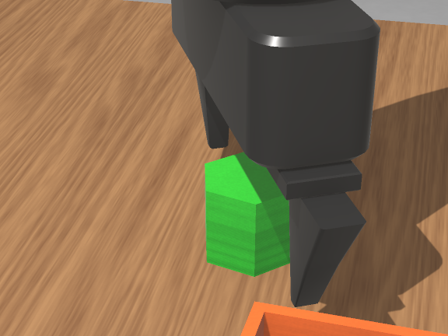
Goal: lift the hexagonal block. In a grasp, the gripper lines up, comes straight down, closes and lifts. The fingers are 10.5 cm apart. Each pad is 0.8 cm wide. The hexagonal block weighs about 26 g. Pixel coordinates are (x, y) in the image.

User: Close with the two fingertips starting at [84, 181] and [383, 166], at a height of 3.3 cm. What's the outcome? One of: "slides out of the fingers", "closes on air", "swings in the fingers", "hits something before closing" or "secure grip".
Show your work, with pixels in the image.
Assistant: Way in: clear.
Between the pads: nothing. They close 0.2 cm short of it.
Answer: closes on air
